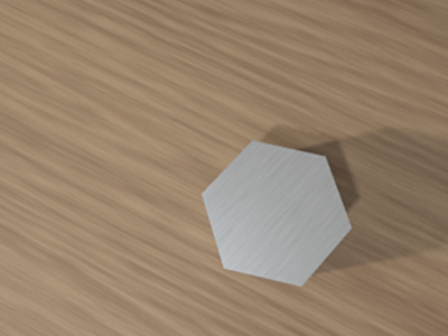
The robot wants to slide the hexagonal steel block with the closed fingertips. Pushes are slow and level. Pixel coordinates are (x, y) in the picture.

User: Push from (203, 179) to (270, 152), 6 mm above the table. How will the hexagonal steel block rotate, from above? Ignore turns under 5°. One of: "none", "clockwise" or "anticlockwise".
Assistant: clockwise
